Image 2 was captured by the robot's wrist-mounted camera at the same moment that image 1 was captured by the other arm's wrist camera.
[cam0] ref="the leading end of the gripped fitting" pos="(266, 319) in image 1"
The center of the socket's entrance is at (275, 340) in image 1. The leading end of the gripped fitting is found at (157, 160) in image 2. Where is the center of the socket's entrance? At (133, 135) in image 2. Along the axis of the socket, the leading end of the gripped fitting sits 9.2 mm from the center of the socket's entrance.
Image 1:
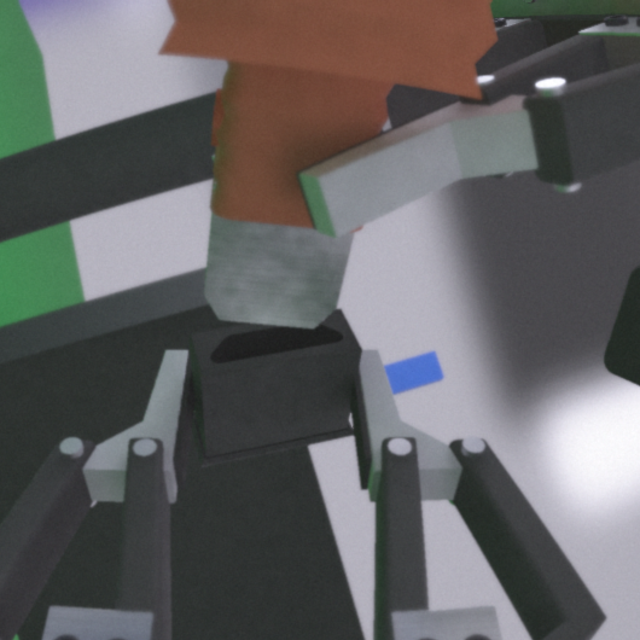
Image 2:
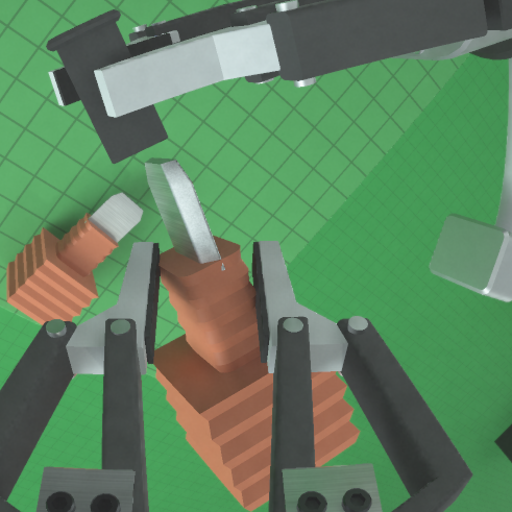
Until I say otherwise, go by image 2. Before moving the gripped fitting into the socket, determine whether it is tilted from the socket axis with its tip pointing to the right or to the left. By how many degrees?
Right, 4°
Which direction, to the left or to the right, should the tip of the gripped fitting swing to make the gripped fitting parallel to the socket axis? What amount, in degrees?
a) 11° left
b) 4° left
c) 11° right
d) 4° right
b
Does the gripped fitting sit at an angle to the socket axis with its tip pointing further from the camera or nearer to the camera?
Further
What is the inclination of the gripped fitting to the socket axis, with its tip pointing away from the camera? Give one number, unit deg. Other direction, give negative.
7
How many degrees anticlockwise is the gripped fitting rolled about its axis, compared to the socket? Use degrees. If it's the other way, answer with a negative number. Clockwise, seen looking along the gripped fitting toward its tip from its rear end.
-15
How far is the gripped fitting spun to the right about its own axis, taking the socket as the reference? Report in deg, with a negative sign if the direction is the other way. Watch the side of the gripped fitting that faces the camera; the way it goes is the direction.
15
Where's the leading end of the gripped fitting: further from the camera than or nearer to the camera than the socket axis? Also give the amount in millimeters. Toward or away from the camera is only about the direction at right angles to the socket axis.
Further, 2.9 mm
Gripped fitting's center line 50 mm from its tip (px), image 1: (306, 75)
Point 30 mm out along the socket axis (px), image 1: (281, 223)
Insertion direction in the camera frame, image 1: [-0.02, 0.70, 0.71]
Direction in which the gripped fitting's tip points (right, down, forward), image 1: [-0.12, 0.77, 0.63]
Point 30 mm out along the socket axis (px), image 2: (182, 237)
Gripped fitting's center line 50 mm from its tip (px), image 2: (223, 327)
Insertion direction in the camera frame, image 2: [-0.38, -0.82, -0.43]
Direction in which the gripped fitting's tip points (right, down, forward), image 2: [-0.34, -0.89, -0.31]
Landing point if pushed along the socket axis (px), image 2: (142, 129)
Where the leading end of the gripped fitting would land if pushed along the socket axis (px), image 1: (265, 351)
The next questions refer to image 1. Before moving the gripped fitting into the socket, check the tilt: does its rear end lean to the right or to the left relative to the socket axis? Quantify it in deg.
Right, 6°
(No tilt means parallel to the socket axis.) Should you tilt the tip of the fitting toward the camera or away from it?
away
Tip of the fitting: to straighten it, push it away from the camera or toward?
Away
